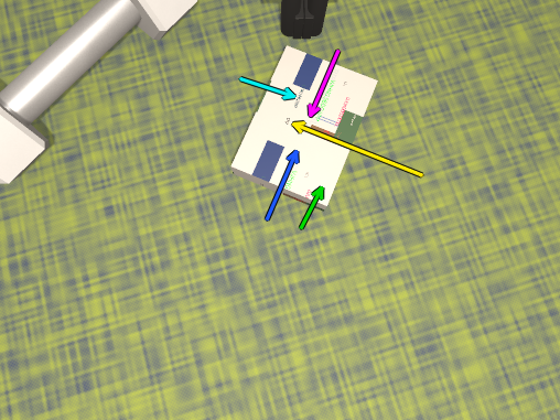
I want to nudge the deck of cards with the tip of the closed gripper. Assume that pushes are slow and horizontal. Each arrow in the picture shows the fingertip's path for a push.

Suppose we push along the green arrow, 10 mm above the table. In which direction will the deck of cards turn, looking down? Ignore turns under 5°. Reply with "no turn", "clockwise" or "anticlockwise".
anticlockwise
